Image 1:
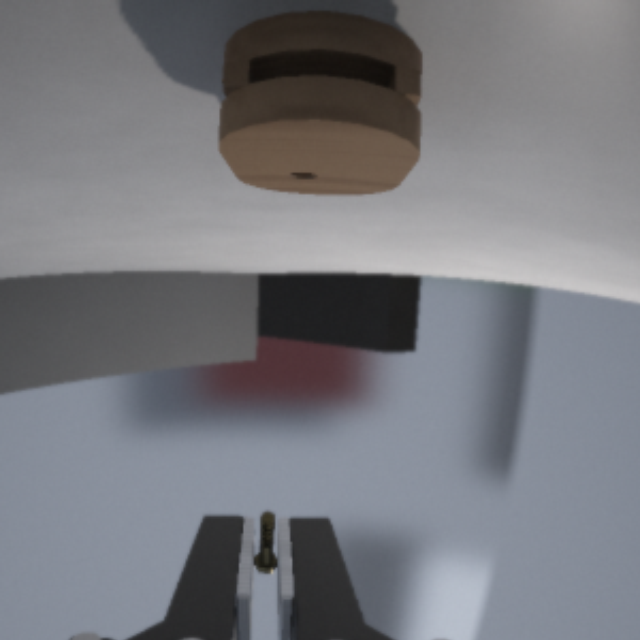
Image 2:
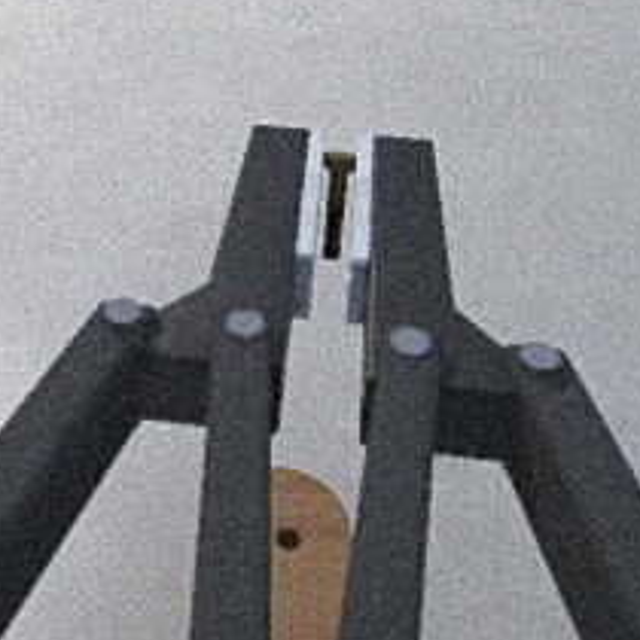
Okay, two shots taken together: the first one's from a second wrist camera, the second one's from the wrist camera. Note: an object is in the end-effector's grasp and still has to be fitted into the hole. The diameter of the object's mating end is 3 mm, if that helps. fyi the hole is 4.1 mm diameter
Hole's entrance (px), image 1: (302, 175)
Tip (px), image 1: (268, 516)
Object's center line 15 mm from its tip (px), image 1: (265, 561)
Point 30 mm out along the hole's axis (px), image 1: (295, 347)
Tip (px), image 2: (330, 257)
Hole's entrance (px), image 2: (288, 538)
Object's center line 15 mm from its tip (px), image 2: (339, 162)
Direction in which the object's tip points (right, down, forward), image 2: [-0.08, 0.99, 0.12]
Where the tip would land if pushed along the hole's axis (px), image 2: (312, 524)
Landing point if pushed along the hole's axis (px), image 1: (278, 179)

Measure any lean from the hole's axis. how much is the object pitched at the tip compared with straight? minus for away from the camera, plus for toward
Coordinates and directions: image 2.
+24°

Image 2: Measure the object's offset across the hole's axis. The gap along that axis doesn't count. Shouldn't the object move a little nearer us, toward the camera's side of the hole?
Yes

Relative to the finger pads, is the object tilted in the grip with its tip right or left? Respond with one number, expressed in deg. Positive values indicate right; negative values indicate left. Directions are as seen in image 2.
-1
